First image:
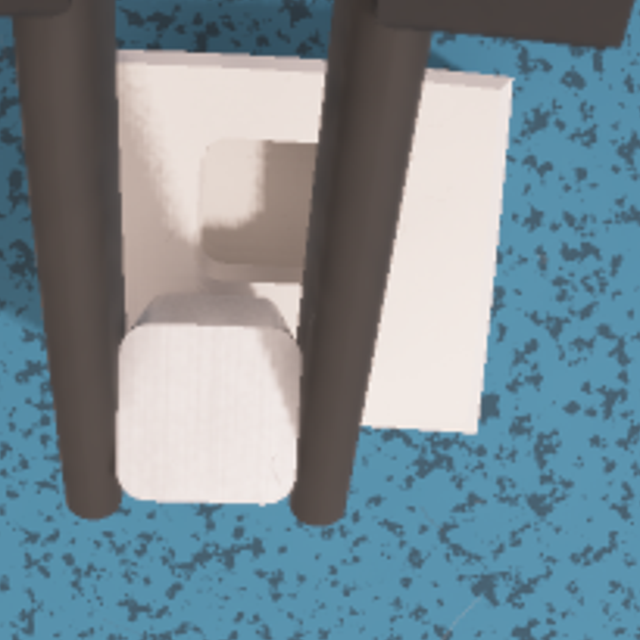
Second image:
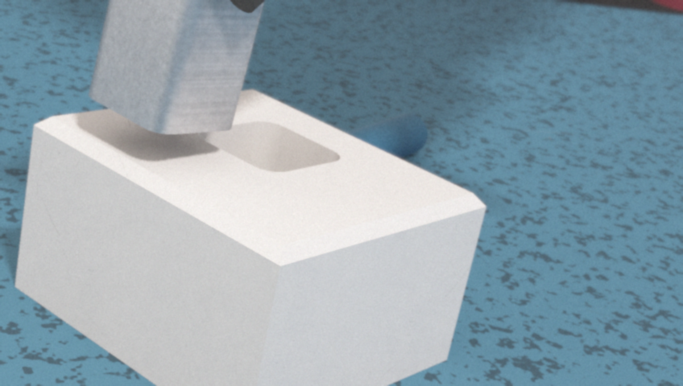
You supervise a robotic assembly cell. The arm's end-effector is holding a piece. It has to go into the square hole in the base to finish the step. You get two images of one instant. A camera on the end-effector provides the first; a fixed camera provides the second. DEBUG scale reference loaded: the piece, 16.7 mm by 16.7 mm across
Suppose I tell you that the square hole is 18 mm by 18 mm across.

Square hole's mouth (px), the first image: (270, 212)
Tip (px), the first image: (211, 362)
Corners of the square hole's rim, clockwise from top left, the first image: (200, 136), (348, 145), (337, 287), (193, 279)
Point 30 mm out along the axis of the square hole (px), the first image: (272, 239)
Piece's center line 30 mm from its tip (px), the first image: (208, 401)
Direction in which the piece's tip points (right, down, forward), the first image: [-0.05, -0.31, 0.95]
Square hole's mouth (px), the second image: (269, 145)
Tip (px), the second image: (160, 111)
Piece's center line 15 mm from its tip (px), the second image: (184, 13)
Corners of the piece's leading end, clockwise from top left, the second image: (80, 92), (163, 89), (239, 129), (157, 135)
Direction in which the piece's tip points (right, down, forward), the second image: [-0.27, 0.91, 0.31]
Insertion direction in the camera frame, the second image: [-0.19, 0.91, 0.36]
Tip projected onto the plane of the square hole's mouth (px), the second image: (155, 146)
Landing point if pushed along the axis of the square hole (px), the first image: (212, 352)

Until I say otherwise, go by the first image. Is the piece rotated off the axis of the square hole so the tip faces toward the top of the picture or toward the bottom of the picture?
Down

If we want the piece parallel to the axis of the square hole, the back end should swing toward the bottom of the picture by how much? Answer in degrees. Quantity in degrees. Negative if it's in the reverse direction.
+5

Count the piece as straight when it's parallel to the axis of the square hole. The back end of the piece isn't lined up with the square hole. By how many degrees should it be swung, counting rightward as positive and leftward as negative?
-2°

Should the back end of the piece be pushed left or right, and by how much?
Left, 2°

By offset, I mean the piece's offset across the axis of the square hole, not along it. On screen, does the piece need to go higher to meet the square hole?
Yes

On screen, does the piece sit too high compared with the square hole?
No

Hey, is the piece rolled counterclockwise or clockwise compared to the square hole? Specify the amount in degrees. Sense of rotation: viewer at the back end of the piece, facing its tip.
Counterclockwise, 1°
